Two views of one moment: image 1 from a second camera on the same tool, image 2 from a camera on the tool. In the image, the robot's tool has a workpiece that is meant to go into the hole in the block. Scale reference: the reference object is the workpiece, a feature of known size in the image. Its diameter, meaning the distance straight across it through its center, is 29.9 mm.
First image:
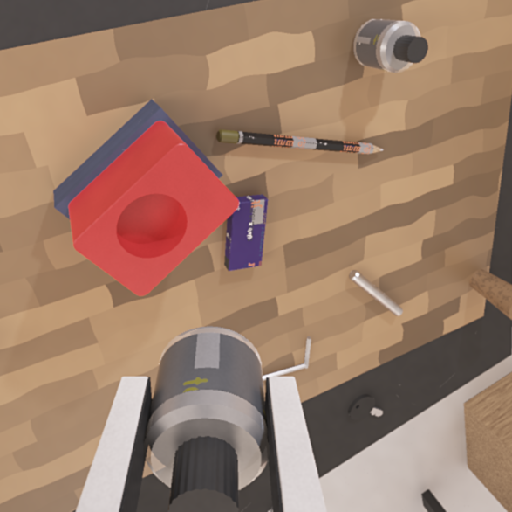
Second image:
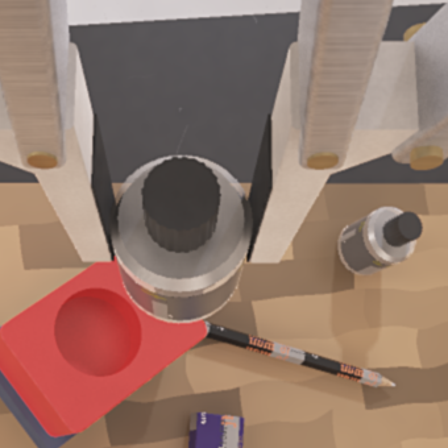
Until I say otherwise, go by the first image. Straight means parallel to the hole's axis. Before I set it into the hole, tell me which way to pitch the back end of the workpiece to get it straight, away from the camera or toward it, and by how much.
Away from the camera by 9°
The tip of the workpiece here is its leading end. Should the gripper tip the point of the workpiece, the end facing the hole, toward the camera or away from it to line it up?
Toward the camera
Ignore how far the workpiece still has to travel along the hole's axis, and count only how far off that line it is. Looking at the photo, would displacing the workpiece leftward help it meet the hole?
No
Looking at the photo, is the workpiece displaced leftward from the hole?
Yes
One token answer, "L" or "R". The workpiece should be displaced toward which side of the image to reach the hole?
R
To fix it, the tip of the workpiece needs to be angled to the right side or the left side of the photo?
It needs to be angled to the left side.
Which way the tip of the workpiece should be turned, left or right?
It should be turned to the left.
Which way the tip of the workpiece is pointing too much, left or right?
It points too much to the right.
